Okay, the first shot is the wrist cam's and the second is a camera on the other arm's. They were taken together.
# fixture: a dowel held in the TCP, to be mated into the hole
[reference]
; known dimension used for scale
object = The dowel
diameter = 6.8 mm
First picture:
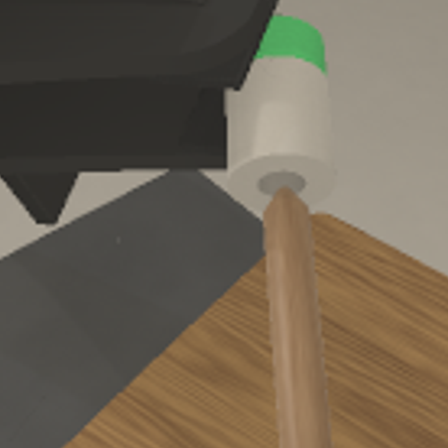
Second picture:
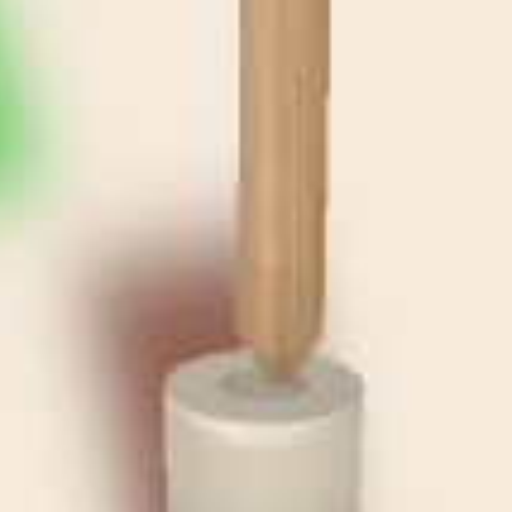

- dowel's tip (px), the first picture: (284, 189)
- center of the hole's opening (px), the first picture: (281, 184)
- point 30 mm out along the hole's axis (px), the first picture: (292, 380)
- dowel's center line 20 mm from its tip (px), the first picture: (294, 314)
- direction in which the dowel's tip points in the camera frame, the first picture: [-0.09, -0.92, 0.39]
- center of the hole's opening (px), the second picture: (264, 383)
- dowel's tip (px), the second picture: (279, 381)
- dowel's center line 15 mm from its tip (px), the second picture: (282, 195)
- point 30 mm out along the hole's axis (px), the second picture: (268, 0)
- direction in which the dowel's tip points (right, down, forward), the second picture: [-0.01, 0.95, 0.31]
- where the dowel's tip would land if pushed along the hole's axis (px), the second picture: (279, 383)
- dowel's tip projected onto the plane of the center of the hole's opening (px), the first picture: (284, 188)
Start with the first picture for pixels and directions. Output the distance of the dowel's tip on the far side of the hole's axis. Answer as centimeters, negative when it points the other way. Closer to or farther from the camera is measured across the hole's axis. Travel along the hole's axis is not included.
0.12
